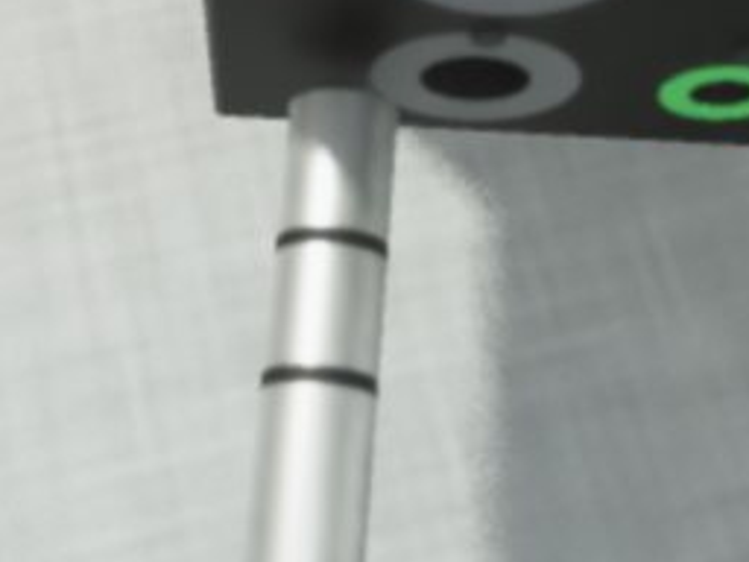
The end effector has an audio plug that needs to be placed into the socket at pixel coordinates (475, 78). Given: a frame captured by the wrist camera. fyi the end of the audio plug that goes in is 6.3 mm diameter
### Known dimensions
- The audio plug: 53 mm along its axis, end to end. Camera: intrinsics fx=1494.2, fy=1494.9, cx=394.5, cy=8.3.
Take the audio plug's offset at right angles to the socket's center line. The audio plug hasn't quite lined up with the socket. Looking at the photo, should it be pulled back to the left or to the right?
It should be pulled back to the right.

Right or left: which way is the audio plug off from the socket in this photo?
It's off to the left.

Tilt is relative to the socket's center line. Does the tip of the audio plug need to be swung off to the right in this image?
No.

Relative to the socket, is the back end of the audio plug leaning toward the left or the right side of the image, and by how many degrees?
Toward the left side, 2 degrees

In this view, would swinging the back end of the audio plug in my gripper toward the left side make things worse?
Yes
